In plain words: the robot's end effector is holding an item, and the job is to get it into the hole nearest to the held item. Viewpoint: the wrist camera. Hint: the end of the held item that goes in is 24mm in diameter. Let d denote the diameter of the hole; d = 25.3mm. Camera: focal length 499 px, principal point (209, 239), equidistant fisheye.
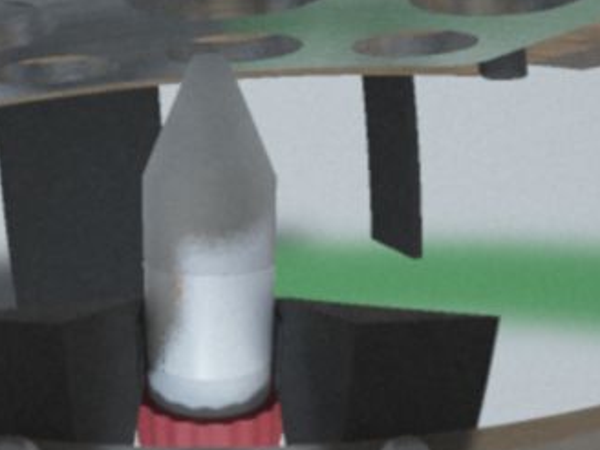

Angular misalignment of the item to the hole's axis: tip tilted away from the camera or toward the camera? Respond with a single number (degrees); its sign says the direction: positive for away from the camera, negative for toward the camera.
-1
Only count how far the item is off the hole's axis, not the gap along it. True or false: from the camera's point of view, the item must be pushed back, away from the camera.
True
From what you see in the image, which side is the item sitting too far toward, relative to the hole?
The left
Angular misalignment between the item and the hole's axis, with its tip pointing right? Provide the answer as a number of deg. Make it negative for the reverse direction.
5
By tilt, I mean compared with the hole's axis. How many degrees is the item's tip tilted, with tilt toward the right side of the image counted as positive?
5°
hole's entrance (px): (234, 50)
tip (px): (209, 56)
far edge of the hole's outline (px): (234, 63)
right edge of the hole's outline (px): (302, 46)
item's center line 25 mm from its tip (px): (209, 195)
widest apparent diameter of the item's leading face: 34 px
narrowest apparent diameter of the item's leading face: 6 px
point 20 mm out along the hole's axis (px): (243, 157)
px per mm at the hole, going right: 5.5
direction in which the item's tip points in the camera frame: [0.00, -0.98, -0.19]
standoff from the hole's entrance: 1.4 mm
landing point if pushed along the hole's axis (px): (209, 49)
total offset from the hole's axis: 5.3 mm
